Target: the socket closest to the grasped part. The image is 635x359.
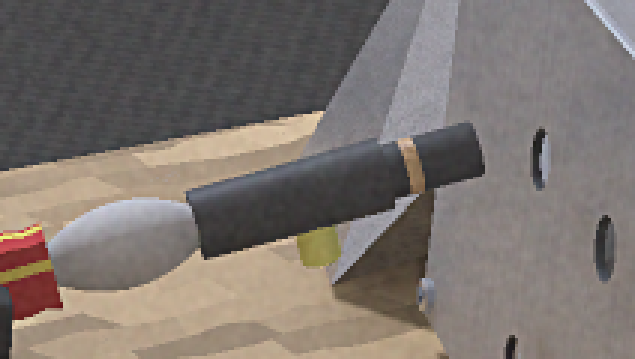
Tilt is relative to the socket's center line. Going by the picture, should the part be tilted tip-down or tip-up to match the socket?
tip-down
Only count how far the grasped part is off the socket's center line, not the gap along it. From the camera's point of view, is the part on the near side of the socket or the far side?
The far side.
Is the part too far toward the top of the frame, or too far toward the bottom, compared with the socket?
Too far toward the top
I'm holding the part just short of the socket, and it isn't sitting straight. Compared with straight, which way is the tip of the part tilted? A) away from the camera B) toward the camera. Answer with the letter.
B
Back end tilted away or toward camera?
away
